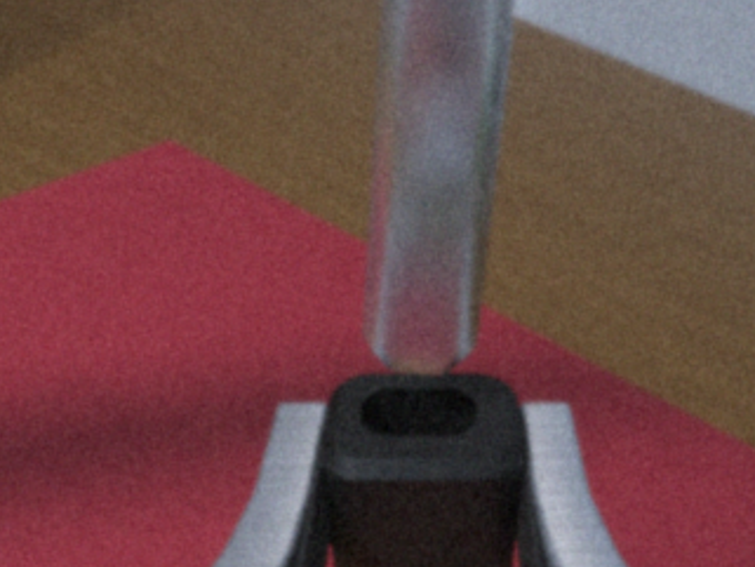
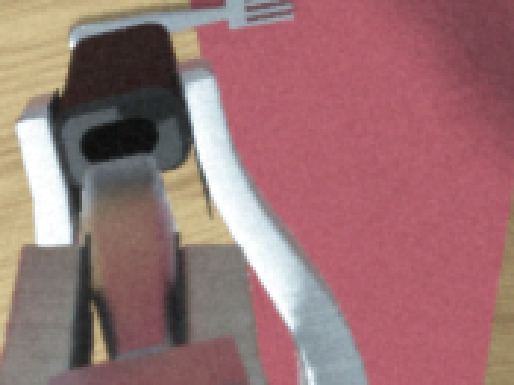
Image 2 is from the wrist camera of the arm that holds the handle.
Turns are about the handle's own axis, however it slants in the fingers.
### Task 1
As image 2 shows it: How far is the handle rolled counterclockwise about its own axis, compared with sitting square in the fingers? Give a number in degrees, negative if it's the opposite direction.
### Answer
10.7
